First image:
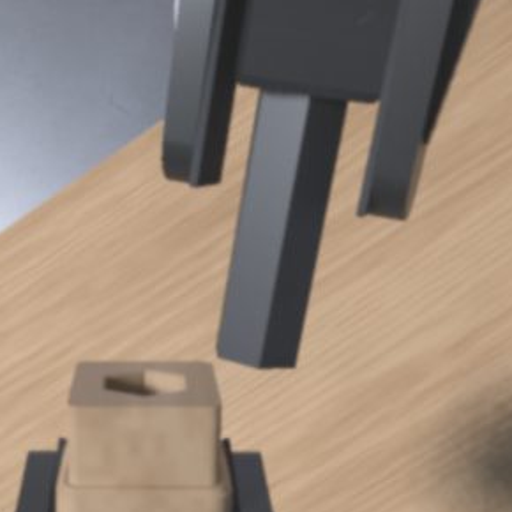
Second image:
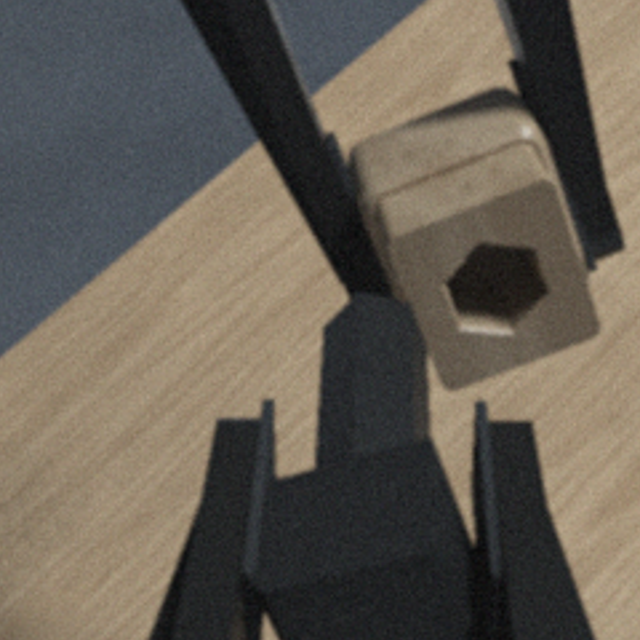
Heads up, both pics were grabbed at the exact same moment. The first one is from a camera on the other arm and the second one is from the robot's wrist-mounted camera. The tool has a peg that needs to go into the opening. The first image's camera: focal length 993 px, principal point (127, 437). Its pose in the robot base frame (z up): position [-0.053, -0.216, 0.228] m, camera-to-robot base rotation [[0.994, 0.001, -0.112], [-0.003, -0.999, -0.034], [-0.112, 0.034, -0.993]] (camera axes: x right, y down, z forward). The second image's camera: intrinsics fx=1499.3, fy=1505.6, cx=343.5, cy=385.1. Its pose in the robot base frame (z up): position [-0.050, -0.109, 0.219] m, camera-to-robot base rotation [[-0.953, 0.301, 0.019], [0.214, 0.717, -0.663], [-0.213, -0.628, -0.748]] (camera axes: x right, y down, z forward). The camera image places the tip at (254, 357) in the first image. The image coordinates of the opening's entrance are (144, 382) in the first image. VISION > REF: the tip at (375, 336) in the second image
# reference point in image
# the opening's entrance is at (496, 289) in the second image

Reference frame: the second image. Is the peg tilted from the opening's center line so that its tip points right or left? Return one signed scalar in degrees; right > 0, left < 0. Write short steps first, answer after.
Tip at (375, 336)
30 mm back along its center line: (373, 525)
If it were straight, that would be at (419, 509)
The difference has a component of 49.3 px left
At about 12.07 px/mm, that's 49.3 / 12.07 = 4.1 mm
Its rear end leans asin(4.1 / 30) = 8° that way, so its tip points right
So: 8

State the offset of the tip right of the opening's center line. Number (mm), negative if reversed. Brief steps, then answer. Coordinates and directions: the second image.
Tip at (375, 336), opening at (496, 289)
Gap along the axis ≈ 3.7 mm
Pushed straight in, it lands at (370, 319)
Its miss has a component of 128.8 px left
Scale that way ≈ 9.86 px/mm
Offset = 128.8 / 9.86 = 13.1 mm
So: -13.1

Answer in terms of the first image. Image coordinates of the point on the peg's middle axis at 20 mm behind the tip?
(286, 185)

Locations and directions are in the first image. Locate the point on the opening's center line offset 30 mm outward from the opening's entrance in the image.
(145, 123)

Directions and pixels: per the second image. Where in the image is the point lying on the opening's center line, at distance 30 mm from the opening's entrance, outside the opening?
(565, 448)

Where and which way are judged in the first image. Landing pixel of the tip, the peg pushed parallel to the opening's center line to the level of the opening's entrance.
(253, 387)
